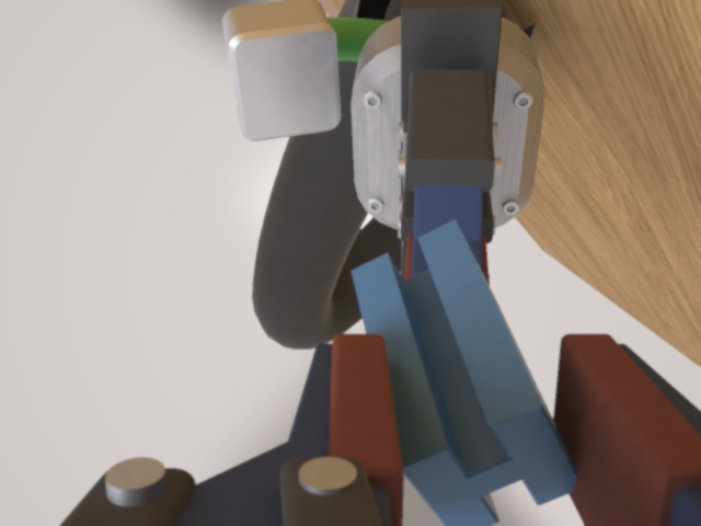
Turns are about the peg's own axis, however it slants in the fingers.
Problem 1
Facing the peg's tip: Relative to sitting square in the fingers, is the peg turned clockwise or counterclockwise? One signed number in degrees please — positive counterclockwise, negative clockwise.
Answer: -27
